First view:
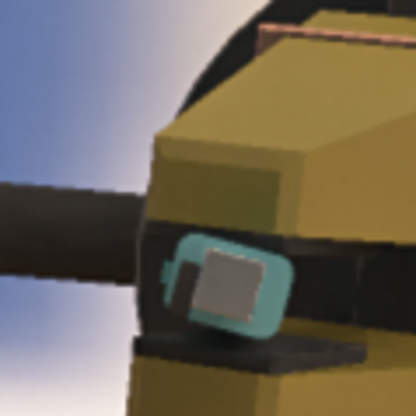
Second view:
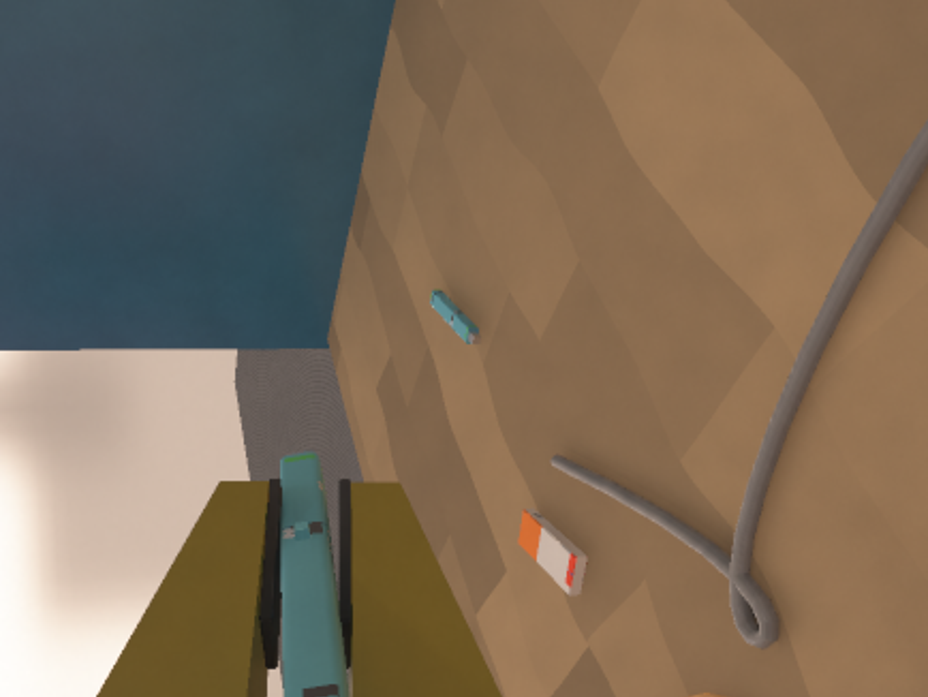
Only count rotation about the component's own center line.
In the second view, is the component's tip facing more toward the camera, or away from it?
away

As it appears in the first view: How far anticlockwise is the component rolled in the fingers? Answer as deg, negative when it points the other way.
-9

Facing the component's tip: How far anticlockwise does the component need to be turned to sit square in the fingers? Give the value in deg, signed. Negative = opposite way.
9

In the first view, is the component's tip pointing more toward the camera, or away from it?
toward

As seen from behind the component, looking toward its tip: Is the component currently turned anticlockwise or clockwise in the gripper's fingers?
anticlockwise
